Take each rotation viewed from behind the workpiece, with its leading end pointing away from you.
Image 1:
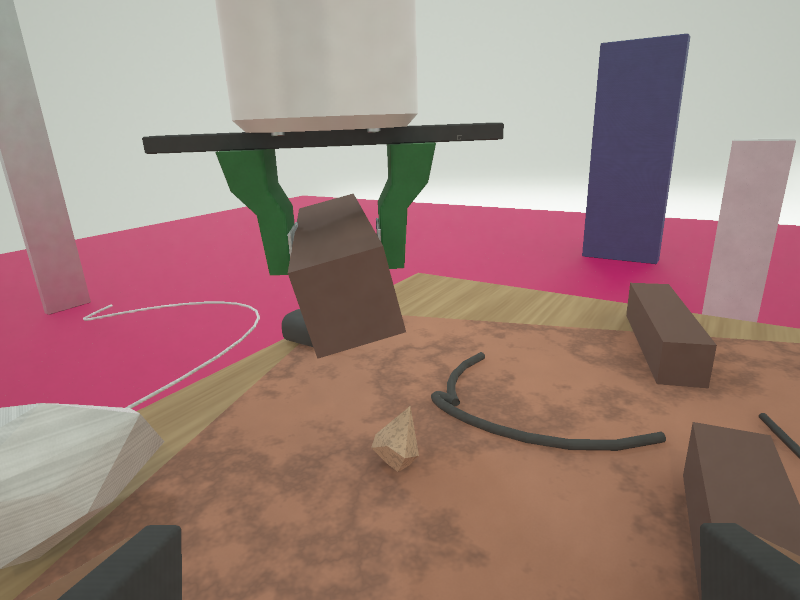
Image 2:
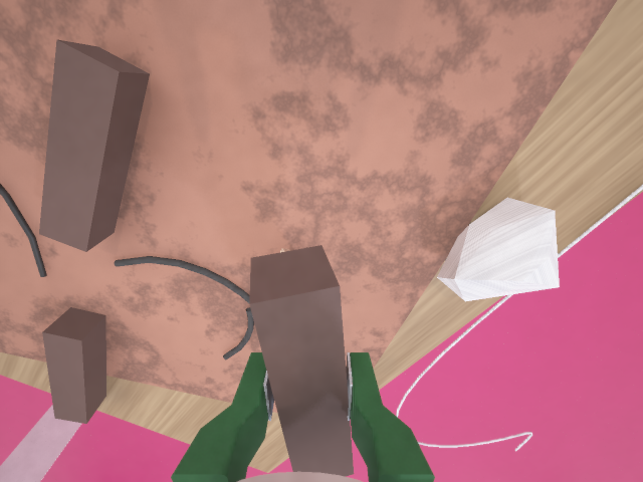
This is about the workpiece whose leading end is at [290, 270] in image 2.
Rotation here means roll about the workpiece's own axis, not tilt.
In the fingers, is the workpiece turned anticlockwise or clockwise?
clockwise
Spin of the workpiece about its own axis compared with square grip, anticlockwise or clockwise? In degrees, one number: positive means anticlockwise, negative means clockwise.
-12
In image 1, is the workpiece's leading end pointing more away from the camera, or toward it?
toward
